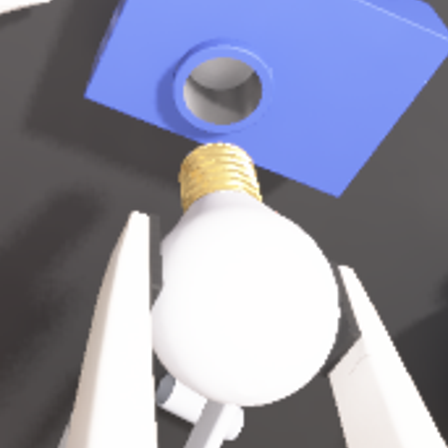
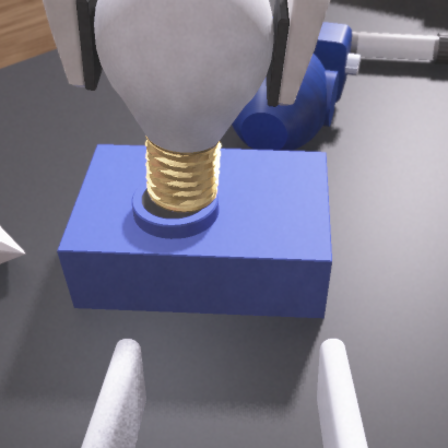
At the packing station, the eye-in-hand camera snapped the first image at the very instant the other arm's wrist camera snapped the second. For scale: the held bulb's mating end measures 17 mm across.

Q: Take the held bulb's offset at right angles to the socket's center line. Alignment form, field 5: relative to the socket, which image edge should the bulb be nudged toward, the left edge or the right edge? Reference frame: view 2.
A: Left edge

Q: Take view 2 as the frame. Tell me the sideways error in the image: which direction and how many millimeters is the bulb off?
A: Right, 2.0 mm

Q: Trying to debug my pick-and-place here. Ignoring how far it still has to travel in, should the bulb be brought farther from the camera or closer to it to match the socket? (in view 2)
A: Farther

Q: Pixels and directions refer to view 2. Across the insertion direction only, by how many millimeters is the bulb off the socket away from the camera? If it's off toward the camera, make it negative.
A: -13.6 mm

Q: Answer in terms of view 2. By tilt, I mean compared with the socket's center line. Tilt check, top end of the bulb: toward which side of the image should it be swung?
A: Left

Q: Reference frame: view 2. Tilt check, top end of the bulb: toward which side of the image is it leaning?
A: Right
